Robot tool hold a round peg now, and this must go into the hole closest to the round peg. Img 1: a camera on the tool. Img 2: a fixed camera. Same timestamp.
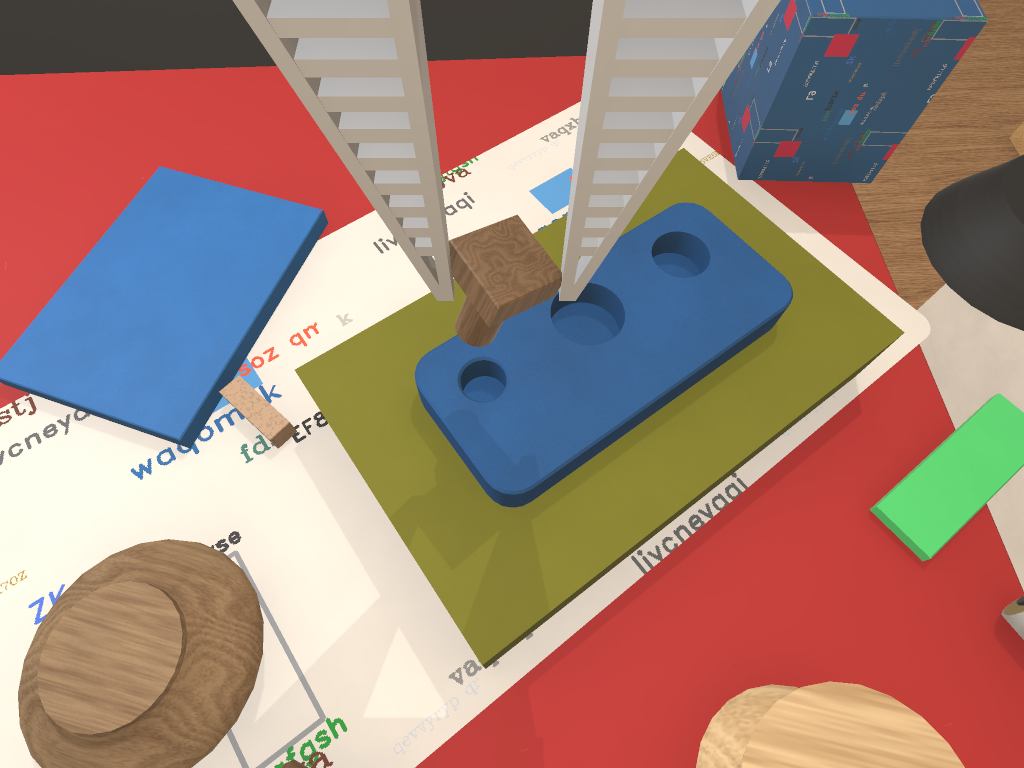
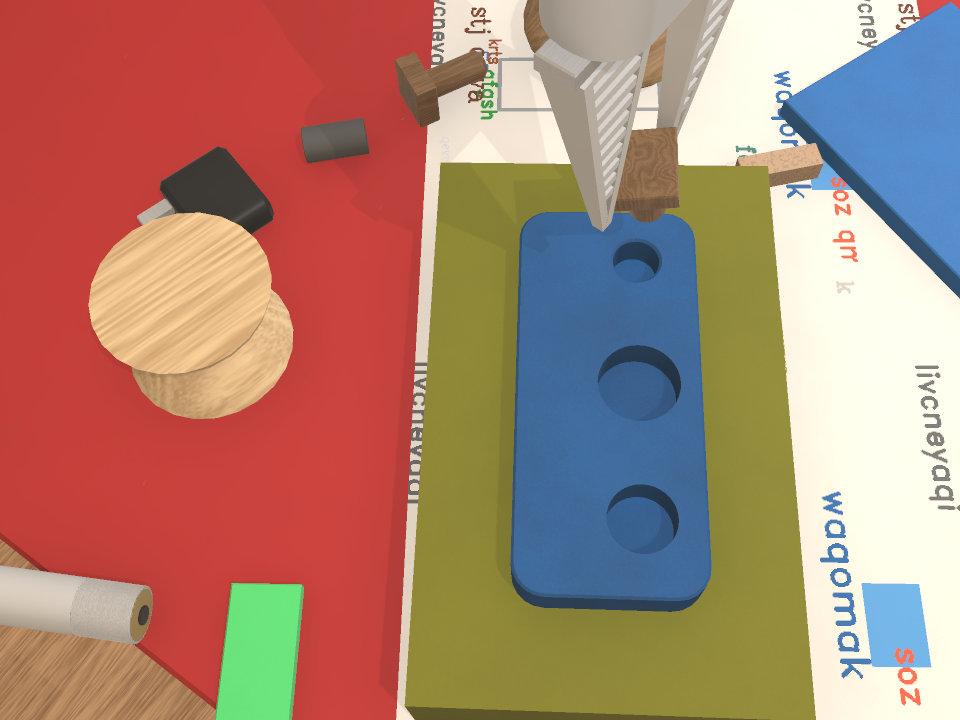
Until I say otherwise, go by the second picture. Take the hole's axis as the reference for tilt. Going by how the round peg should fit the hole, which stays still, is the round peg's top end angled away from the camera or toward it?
The top end is angled 14.7 degrees toward the camera.
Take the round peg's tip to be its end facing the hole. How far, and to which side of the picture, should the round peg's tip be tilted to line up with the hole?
7.3° to the left
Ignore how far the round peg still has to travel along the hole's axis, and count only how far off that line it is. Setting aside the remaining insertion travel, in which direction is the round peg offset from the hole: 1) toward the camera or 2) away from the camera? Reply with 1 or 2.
2
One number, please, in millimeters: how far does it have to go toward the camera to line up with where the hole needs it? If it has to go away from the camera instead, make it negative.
+2 mm
